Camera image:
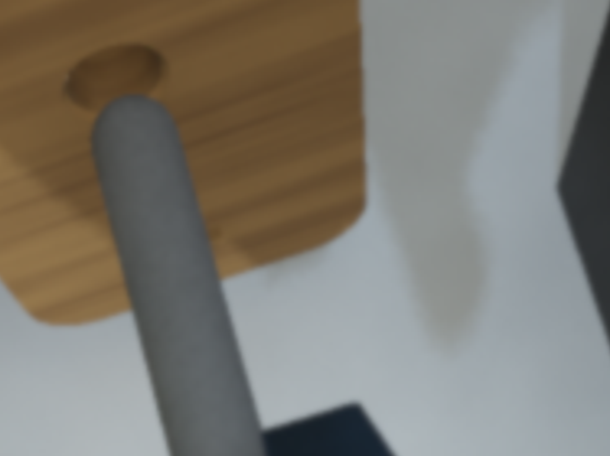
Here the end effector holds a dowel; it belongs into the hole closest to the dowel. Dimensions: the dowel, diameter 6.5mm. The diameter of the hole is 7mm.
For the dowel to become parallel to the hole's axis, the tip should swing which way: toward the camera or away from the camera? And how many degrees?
toward, 1 deg

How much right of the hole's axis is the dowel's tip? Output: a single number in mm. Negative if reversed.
0.2

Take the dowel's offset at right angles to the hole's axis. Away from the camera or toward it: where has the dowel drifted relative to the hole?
Away from it

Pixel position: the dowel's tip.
(125, 106)

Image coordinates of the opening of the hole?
(116, 84)

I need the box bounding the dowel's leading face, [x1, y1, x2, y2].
[105, 92, 144, 120]

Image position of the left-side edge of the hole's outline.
(69, 99)

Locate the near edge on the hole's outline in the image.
(107, 51)

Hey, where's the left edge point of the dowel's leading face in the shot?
(105, 112)

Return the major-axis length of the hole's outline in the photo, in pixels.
98 px

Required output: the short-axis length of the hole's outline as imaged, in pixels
65 px

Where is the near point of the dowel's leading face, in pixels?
(121, 93)

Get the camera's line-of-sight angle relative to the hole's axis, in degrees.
52 deg

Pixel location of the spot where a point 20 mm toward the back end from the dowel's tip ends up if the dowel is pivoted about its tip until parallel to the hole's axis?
(191, 350)
